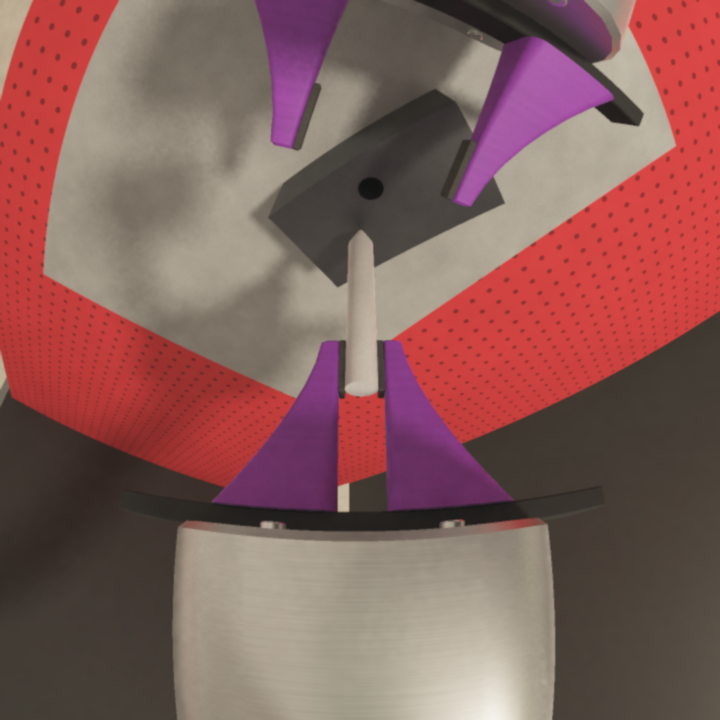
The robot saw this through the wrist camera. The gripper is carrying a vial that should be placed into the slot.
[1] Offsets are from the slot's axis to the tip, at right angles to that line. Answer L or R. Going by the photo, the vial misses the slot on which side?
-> L
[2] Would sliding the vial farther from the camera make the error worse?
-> Yes
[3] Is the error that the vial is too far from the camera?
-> Yes
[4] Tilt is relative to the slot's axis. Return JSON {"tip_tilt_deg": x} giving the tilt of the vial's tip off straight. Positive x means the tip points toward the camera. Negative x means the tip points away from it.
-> {"tip_tilt_deg": 6}
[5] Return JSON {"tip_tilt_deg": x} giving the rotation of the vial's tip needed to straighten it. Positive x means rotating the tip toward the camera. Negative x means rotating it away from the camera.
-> {"tip_tilt_deg": -6}
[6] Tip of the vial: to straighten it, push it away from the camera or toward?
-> Away
